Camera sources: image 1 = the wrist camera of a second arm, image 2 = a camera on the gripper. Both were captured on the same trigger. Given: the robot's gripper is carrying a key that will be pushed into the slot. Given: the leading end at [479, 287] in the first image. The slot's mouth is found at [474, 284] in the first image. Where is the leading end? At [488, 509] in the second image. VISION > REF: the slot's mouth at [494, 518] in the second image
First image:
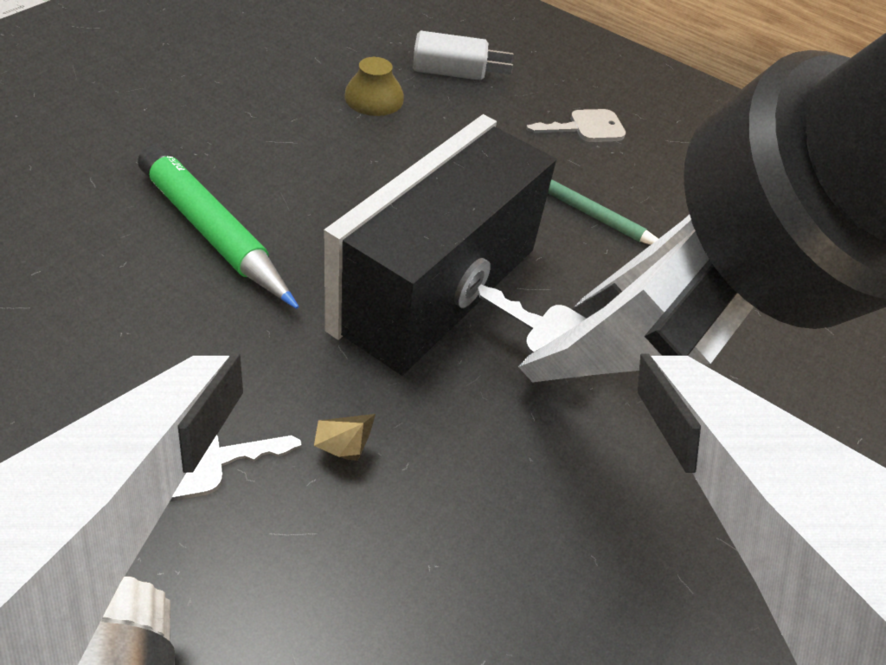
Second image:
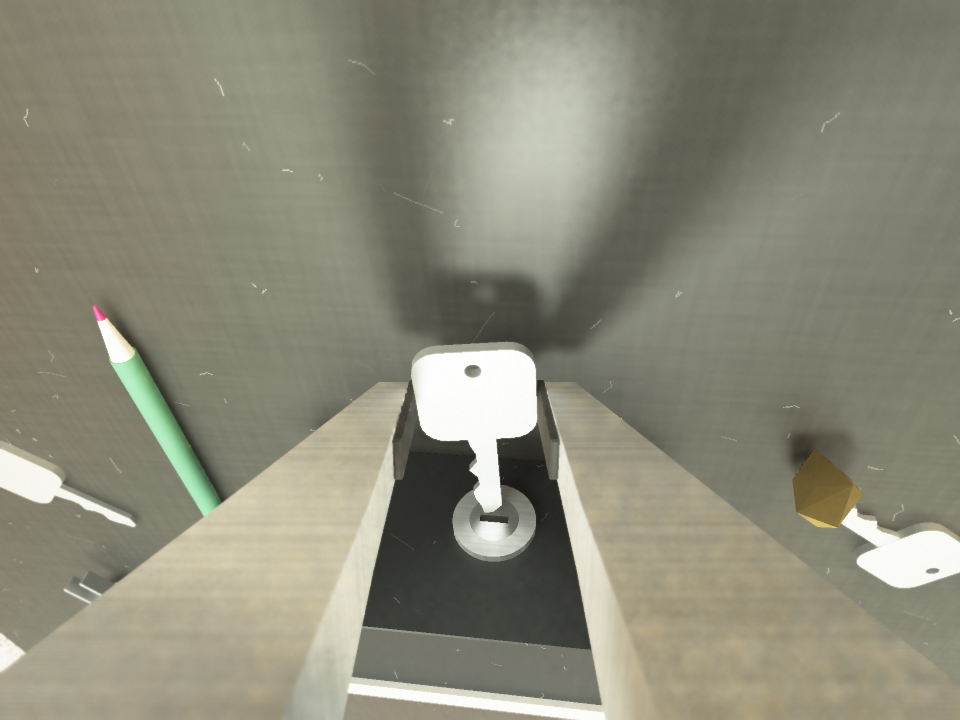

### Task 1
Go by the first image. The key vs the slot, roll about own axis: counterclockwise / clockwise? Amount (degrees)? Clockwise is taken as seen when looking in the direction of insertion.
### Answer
7° counterclockwise
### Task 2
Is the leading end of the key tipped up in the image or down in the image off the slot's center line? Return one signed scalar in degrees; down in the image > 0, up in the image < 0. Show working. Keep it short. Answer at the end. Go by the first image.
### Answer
Leading end at [479, 287]
30 mm back along its center line: [538, 323]
If it were straight, that would be at [538, 322]
The difference has a component of 0.7 px down in the image
At about 2.43 px/mm, that's 0.7 / 2.43 = 0.3 mm
Its back end leans asin(0.3 / 30) = 1° that way, so its leading end points up in the image
Answer: -1
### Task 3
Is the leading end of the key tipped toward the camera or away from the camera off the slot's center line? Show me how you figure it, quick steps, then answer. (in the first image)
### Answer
If it were straight, the key would be seen about 71° from end-on
It's seen about 75° from end-on
Its back end leans 75 - 71 = 4° away from the camera, so its leading end points toward the camera
Answer: toward
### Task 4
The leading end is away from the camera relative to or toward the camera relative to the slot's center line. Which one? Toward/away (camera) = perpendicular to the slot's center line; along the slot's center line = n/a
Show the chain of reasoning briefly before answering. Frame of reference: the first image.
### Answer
The first image: leading end at [479, 287], slot at [474, 284]
The second image: leading end at [488, 509], slot at [494, 518]
Let g be the gap along the axis, d the offset away from the first image's camera, and s the offset downward in the first image
s ≈ 0.0 mm
In the first image it looks 2.2 mm out along the axis: 0.95 g + 0.32 d = 2.2
In the second image it looks -1.3 mm across the axis (right is positive): -0.53 d + 0.84 s = -1.3
Solving: g = 1.5 mm, d = 2.5 mm
Answer: away
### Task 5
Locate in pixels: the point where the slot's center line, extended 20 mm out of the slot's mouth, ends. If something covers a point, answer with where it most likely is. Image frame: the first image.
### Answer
[514, 308]
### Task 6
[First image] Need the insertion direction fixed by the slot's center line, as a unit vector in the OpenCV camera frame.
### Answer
[-0.80, -0.50, 0.33]
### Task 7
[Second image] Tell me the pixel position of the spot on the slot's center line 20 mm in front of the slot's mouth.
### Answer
[491, 474]
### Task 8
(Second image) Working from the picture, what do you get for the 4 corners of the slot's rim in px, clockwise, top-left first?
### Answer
[480, 514], [508, 516], [507, 523], [479, 521]
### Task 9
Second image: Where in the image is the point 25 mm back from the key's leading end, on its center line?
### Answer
[481, 447]
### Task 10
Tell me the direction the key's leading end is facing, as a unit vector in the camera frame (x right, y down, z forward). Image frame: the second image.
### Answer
[0.08, 0.76, 0.65]
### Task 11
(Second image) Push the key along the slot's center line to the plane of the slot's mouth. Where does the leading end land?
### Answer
[488, 512]
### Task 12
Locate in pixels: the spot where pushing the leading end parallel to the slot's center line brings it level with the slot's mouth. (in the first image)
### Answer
[476, 285]
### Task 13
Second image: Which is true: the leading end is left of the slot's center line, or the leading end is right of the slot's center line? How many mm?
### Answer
1.3 mm left
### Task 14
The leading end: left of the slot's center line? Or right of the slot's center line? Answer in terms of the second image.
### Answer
left
